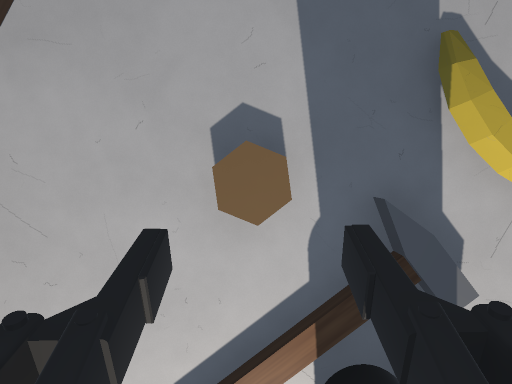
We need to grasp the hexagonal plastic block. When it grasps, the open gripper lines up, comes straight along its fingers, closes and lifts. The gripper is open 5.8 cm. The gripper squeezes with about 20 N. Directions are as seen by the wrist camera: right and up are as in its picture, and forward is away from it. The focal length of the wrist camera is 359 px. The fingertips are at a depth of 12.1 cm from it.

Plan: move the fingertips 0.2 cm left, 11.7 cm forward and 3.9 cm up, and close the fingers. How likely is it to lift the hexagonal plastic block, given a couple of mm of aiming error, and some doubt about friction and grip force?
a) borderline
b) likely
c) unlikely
a

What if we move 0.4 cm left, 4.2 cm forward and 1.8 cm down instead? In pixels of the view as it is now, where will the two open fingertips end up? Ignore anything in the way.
[183, 274] and [311, 271]
